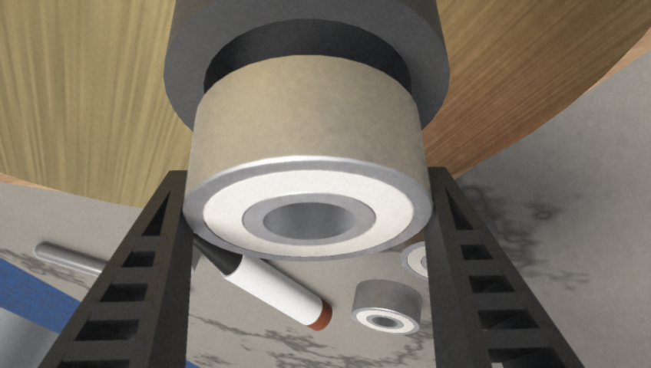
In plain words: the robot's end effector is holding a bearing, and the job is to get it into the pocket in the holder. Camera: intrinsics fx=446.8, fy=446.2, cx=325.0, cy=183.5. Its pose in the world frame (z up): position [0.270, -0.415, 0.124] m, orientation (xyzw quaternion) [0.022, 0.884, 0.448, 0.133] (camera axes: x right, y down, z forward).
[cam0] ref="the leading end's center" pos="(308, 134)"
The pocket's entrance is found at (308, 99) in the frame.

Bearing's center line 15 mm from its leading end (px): (309, 216)
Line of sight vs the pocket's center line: 51°
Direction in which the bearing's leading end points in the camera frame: [-0.03, -0.88, 0.48]
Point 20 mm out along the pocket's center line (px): (310, 197)
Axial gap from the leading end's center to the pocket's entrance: 9.6 mm
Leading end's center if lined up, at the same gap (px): (309, 143)
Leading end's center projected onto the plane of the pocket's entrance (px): (307, 90)
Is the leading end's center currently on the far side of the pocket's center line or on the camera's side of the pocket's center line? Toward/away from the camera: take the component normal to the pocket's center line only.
Camera's side
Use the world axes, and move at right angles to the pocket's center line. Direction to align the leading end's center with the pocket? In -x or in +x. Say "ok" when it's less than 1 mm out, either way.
ok
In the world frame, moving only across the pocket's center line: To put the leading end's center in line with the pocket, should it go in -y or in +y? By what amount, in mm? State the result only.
+y, 2.6 mm
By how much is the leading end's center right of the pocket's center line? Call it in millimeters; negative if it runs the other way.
-0.1
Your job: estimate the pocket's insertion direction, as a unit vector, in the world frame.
[0.22, -0.16, -0.96]
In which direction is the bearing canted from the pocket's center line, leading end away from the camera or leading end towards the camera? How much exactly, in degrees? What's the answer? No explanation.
0°
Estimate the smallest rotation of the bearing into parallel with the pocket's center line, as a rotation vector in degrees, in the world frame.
[0, 0, 0]
